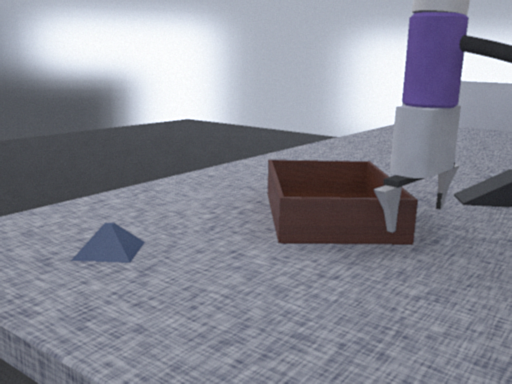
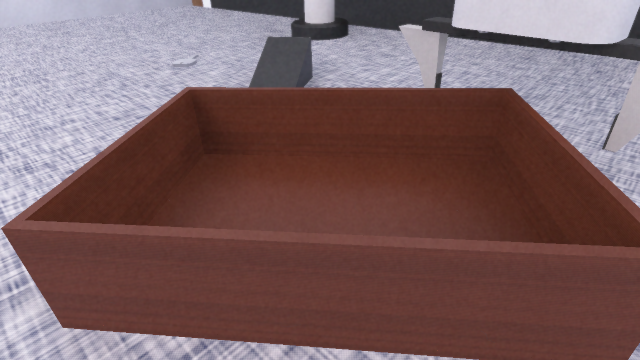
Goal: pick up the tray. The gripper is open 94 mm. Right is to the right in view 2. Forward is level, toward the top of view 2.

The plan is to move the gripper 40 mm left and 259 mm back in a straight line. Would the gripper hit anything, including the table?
Yes.
